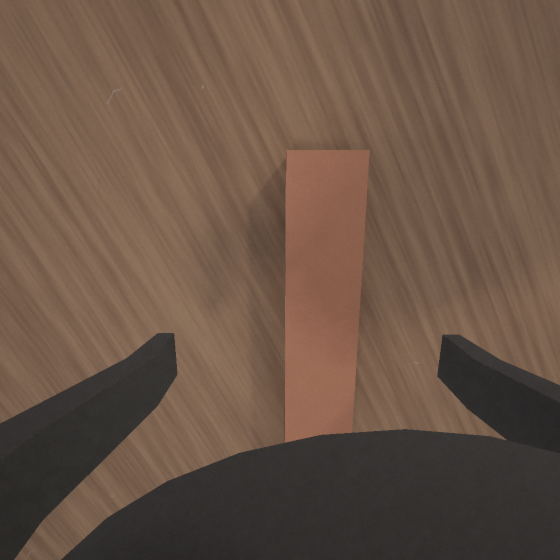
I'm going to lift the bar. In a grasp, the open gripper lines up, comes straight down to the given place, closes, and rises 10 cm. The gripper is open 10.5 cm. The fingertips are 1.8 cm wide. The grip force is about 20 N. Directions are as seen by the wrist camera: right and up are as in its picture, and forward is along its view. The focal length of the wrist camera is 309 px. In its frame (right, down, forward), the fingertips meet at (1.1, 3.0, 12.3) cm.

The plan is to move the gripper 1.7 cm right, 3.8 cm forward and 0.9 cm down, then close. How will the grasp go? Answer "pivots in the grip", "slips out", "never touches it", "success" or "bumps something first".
success

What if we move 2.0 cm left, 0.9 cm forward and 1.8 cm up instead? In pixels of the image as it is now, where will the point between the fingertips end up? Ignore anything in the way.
(259, 308)

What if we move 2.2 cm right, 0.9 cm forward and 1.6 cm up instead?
(358, 313)

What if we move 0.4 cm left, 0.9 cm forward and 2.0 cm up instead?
(296, 304)

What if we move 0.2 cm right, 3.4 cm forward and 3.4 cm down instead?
(305, 405)

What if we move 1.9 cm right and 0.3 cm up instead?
(354, 346)
